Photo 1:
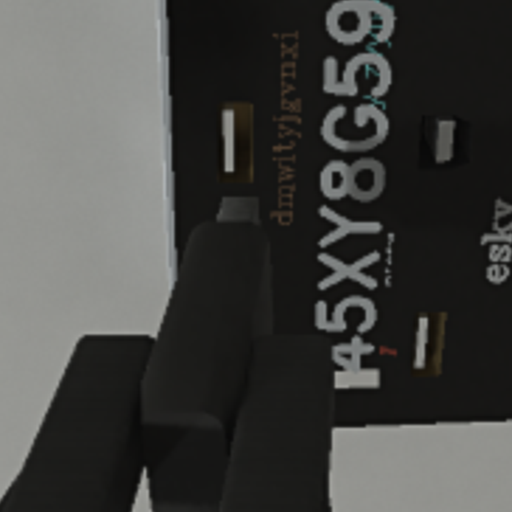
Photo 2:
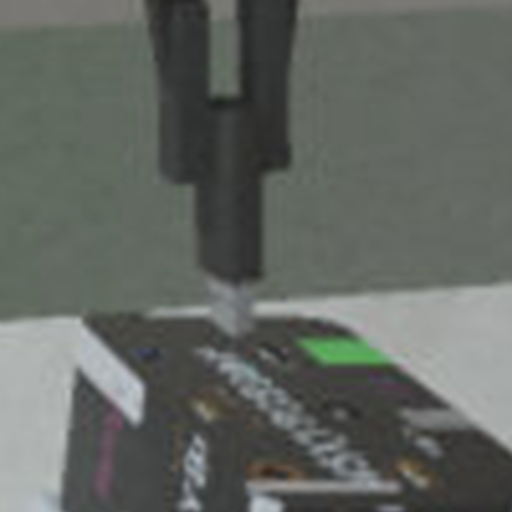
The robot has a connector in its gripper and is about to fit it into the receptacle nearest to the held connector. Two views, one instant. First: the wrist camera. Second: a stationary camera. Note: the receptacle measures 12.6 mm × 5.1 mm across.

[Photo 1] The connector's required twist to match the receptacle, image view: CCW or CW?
CW

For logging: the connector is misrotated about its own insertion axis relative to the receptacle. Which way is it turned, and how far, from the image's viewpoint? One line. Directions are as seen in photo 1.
counterclockwise 3 degrees

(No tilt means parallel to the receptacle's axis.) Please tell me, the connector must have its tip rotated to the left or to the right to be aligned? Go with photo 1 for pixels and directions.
To the left.

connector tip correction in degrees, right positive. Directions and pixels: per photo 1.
-8

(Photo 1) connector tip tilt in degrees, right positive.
8

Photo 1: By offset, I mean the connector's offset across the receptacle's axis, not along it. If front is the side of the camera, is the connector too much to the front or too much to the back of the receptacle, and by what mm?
Too much to the back, 4.5 mm.
